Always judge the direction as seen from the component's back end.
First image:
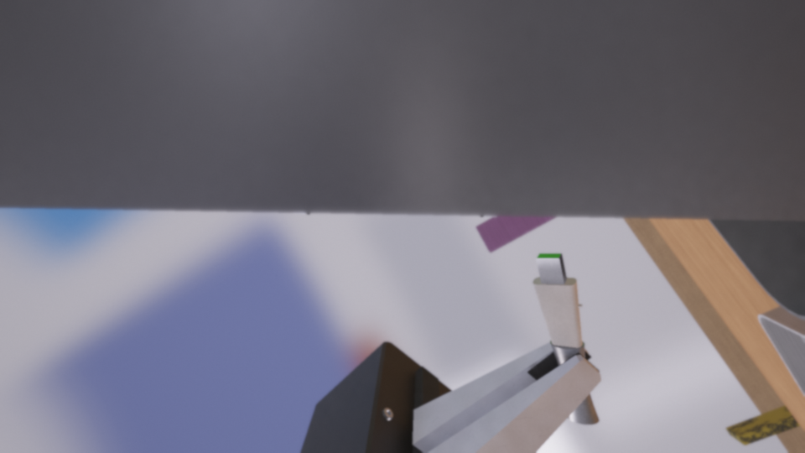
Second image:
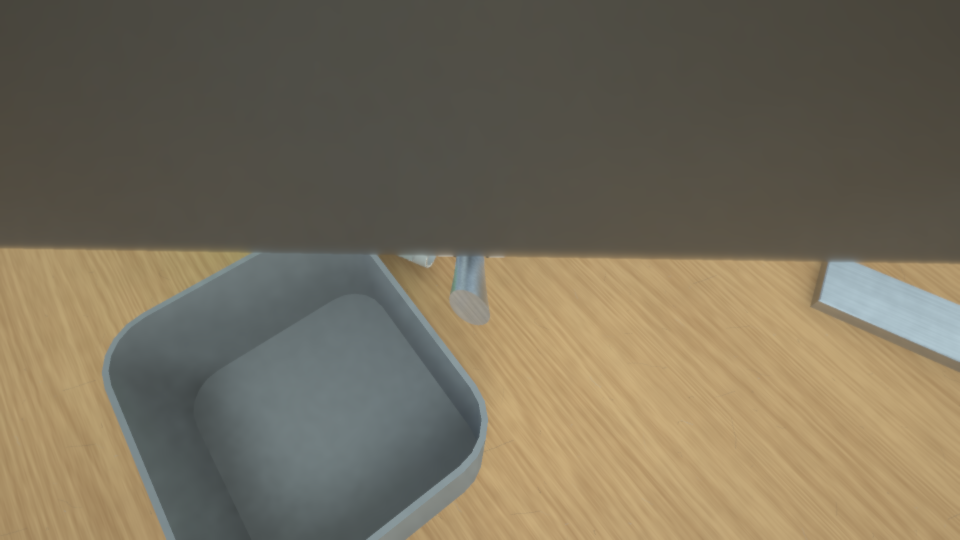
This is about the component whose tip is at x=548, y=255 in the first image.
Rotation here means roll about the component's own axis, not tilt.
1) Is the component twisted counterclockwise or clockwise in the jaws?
Counterclockwise
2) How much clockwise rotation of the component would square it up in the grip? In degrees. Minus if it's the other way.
30
